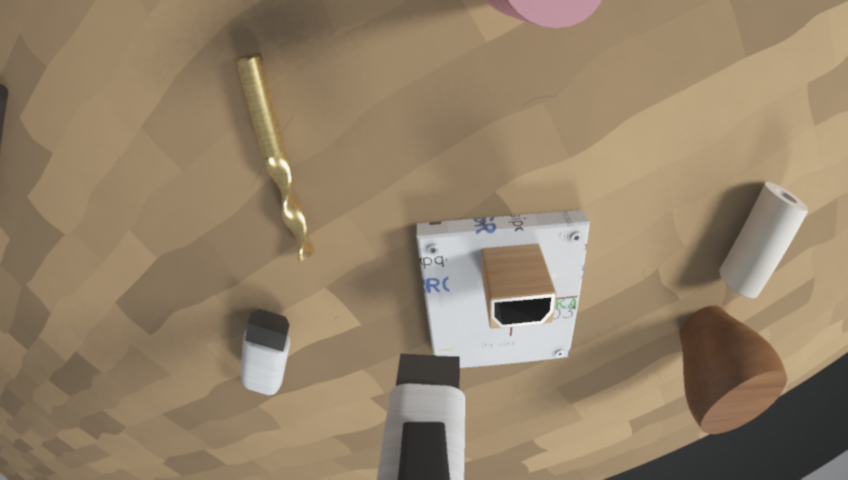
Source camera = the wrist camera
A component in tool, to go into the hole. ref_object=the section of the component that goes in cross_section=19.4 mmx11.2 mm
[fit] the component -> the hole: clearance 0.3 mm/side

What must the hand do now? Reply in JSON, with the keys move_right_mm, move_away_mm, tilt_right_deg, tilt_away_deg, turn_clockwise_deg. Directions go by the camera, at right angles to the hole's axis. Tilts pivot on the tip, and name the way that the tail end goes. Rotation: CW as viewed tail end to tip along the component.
{"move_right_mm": 33.1, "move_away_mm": -6.0, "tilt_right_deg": 4, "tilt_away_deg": 2, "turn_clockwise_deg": -6}

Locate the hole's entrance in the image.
[522, 311]

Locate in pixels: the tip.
[429, 365]

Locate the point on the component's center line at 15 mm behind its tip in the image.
[426, 401]

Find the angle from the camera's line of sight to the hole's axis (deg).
46

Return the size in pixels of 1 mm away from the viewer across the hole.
2.1

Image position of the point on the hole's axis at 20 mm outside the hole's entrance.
[532, 356]

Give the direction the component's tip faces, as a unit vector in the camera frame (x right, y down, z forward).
[0.07, -0.55, 0.83]

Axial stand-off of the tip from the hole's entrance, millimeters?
13.9 mm

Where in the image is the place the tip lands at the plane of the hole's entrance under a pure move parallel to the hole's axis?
[429, 335]
